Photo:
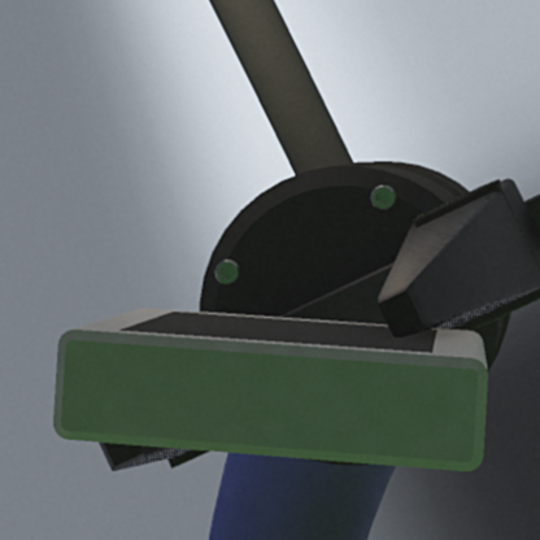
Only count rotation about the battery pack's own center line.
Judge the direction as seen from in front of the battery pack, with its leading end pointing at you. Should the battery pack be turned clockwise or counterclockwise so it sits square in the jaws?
counterclockwise
